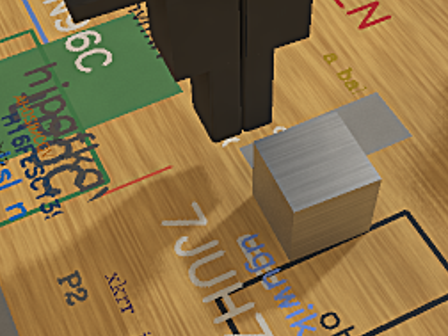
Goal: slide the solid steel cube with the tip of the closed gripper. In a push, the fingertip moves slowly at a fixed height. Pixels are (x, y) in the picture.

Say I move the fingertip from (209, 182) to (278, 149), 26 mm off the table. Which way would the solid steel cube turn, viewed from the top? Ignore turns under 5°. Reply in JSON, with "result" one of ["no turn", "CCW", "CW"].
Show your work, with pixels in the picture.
In the picture, it goes mostly right.
The center of mass is at (312, 187). Projected to the push's height, it's at (314, 169).
The push's line passes above the center of mass.
Pushing right, above the center of mass, turns it clockwise.
Answer: {"result": "CW"}
